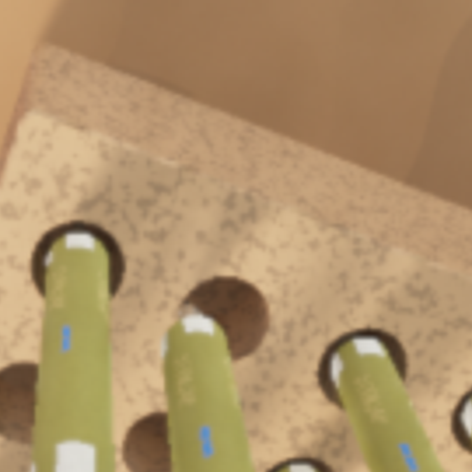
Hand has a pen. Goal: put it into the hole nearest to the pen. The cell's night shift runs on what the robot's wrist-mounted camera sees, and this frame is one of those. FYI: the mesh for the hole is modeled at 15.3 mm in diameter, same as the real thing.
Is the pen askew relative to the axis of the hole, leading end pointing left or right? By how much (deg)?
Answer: 0 deg
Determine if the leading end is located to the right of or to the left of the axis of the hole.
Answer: left
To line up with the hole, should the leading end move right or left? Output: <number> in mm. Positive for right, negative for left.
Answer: +5.3
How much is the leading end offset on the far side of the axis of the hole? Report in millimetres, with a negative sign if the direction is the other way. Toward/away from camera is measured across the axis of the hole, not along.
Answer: -4.8
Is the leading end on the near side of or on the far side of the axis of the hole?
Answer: near side
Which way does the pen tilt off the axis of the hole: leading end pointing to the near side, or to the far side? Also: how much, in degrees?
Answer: far side, 2 deg
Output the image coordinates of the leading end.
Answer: (186, 303)
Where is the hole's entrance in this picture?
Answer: (223, 320)
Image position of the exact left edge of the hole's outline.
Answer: (177, 330)
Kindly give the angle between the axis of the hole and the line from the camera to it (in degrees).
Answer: 22 deg
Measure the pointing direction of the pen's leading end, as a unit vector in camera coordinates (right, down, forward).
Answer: [-0.01, -0.51, 0.86]
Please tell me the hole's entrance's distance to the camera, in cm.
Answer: 21.9 cm
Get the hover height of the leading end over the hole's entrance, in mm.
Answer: 1.4 mm
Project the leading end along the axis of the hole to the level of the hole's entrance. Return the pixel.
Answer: (186, 300)
